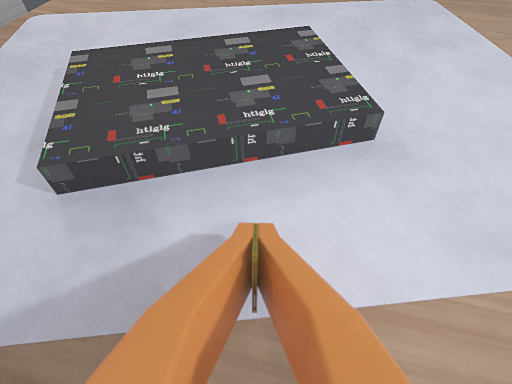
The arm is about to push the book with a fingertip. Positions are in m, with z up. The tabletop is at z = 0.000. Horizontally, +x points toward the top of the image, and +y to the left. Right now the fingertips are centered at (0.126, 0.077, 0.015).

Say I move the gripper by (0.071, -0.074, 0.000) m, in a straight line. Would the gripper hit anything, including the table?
No

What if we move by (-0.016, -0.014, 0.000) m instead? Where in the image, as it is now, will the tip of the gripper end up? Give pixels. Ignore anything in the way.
(288, 277)

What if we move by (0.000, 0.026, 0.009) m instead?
(198, 236)

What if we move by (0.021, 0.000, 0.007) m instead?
(256, 203)

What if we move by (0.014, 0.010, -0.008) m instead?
(236, 231)

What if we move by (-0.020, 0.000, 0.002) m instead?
(255, 285)
